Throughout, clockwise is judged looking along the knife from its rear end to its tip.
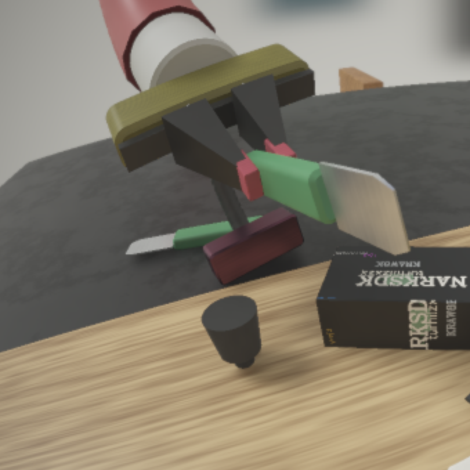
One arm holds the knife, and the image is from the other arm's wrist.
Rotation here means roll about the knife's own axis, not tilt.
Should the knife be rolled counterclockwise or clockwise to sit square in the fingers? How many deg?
0°
